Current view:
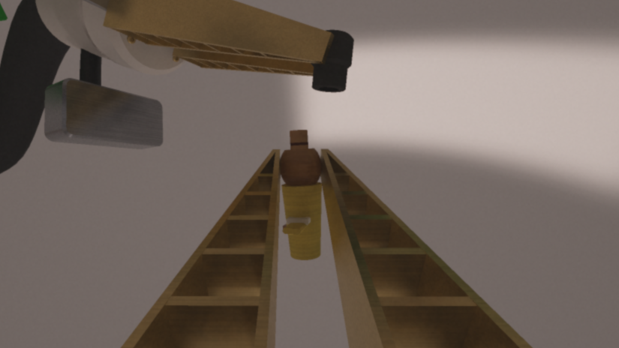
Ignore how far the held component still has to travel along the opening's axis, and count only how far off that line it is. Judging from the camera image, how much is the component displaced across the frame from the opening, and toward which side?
11.9 mm toward the left
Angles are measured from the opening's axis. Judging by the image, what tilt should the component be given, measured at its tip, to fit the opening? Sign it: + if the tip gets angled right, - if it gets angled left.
8.6°
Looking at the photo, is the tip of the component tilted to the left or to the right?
To the left.
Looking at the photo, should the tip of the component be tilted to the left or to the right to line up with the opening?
To the right.
